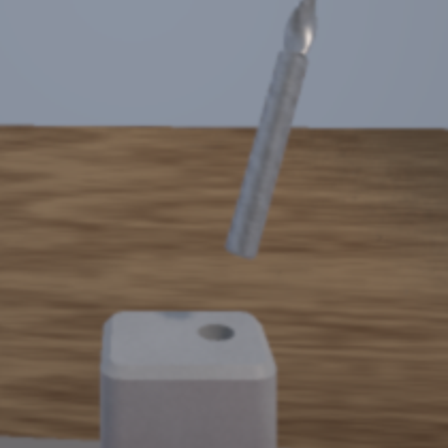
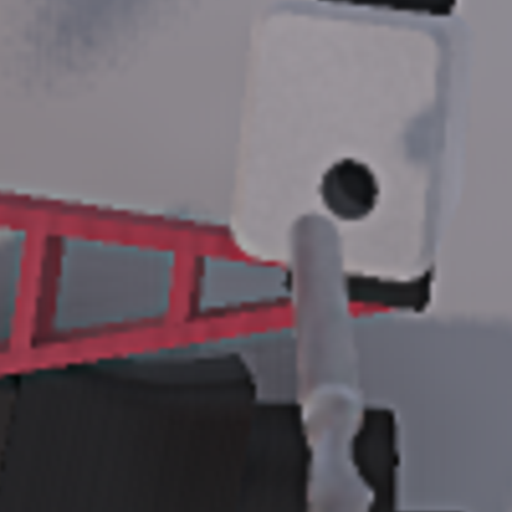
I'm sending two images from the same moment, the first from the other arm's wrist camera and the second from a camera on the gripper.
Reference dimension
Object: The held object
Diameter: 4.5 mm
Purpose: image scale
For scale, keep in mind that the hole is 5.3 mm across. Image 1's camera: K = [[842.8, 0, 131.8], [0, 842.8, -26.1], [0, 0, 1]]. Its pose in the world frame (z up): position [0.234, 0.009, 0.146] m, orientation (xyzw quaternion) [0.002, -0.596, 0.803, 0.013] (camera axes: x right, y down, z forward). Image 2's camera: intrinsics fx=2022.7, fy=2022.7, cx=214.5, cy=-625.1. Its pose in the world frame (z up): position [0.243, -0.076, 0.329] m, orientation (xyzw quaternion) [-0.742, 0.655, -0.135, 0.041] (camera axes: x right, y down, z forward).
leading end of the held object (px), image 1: (239, 255)
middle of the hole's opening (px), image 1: (216, 332)
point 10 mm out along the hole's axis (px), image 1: (216, 262)
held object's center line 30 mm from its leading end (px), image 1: (295, 49)
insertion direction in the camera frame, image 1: [0.00, 1.00, 0.02]
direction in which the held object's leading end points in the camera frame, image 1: [-0.29, 0.94, -0.17]
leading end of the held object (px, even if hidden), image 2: (313, 236)
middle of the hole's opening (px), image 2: (349, 190)
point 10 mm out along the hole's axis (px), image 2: (338, 200)
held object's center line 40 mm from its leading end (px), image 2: (341, 500)
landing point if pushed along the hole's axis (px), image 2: (327, 222)
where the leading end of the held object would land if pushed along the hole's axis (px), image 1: (239, 337)

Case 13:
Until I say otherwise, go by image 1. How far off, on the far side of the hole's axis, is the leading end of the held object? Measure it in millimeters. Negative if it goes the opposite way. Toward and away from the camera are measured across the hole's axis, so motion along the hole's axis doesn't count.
-1.4

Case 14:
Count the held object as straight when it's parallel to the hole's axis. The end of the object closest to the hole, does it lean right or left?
It leans left.

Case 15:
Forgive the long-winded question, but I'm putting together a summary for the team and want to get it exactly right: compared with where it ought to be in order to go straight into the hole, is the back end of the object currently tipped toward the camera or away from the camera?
Away
